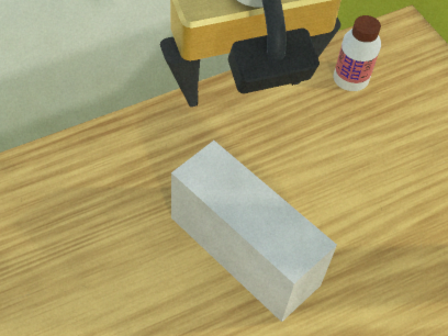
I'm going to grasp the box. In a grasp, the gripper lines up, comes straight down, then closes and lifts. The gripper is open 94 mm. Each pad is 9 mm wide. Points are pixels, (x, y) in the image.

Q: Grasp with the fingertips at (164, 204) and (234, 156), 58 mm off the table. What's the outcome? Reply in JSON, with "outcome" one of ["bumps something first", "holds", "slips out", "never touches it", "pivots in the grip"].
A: {"outcome": "holds"}
